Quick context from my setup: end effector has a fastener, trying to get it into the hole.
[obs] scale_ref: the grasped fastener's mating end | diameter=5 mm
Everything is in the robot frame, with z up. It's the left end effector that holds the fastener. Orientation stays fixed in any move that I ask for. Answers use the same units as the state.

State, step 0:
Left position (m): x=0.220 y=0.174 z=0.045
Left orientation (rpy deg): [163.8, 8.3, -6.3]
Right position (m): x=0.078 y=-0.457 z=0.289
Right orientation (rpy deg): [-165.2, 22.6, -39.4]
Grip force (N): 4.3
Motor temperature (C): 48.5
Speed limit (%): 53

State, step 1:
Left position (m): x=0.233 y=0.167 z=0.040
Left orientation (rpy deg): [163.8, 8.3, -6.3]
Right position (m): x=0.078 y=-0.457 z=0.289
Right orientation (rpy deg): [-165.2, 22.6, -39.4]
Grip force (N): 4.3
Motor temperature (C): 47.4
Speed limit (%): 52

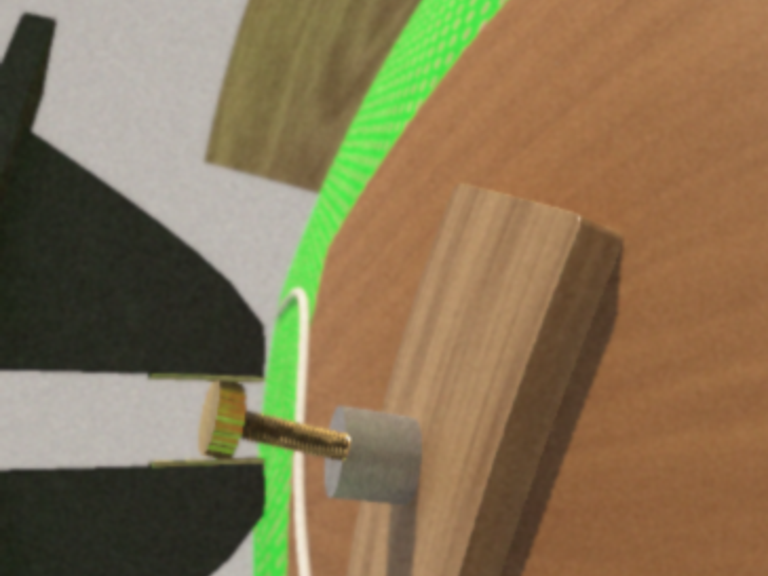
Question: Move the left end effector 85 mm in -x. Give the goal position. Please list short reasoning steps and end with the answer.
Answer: Now at x=0.233 y=0.167 z=0.040
Move by x=-0.085 y=0.000 z=0.000
x: 0.233 - 0.085 = 0.148
y: 0.167 + 0.000 = 0.167
z: 0.040 + 0.000 = 0.040
=> x=0.148 y=0.167 z=0.040
